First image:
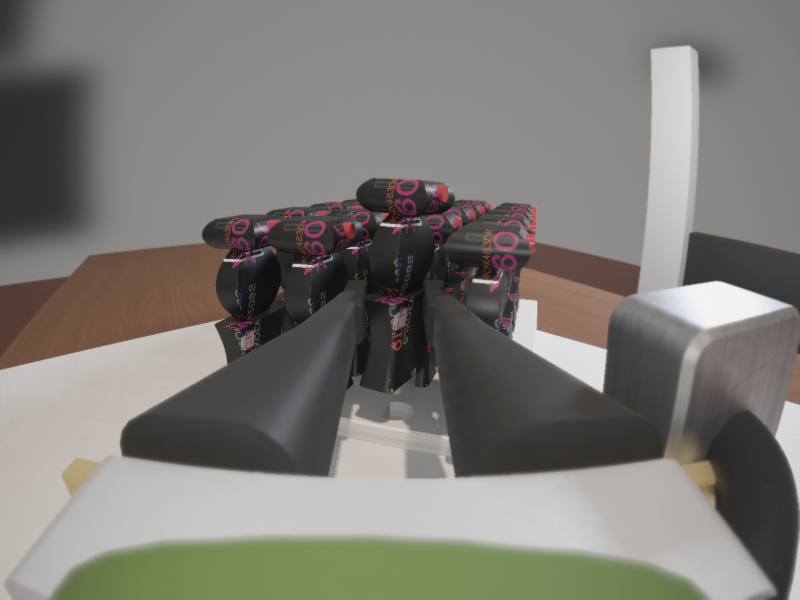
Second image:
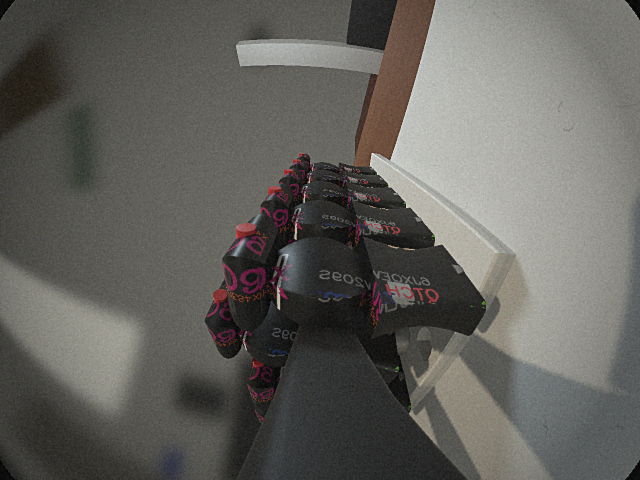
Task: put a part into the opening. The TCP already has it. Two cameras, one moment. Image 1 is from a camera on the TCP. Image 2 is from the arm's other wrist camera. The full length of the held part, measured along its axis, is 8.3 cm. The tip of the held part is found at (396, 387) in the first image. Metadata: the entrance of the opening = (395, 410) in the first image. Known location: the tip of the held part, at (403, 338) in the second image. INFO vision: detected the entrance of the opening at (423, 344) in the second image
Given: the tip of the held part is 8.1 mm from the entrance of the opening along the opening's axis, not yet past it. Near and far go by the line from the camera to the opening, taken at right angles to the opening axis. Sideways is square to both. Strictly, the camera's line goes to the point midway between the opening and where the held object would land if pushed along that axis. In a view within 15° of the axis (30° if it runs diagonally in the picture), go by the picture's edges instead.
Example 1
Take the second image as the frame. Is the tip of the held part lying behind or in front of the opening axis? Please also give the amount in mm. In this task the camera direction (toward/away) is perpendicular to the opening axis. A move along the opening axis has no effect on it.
Behind, 4.3 mm

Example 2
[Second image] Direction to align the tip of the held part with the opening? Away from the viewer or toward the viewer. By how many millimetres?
Toward, 4.3 mm
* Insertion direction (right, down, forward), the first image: [-0.02, 0.96, 0.27]
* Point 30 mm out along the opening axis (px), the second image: (357, 344)
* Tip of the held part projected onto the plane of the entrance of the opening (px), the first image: (396, 404)
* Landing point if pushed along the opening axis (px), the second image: (419, 338)
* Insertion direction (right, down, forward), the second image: [1.00, 0.10, 0.02]

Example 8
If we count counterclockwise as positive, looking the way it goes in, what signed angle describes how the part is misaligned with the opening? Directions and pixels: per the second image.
-9°

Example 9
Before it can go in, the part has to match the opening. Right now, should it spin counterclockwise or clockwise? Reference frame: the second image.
counterclockwise
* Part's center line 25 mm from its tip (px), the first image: (399, 329)
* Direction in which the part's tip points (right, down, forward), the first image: [-0.05, 0.97, 0.25]

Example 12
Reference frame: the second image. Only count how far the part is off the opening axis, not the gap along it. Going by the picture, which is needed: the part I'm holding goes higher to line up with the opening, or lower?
lower

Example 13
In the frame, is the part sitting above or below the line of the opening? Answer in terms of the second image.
Above

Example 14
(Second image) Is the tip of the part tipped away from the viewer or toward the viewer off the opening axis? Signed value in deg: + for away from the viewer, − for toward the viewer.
0
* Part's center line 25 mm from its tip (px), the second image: (348, 335)
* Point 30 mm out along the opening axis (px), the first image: (397, 342)

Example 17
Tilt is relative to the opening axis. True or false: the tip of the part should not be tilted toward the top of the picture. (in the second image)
False

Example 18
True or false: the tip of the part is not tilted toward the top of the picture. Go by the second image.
True

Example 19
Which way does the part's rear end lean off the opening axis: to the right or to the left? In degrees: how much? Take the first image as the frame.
Right, 2°

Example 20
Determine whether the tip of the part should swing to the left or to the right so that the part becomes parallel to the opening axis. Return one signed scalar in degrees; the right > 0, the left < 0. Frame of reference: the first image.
2
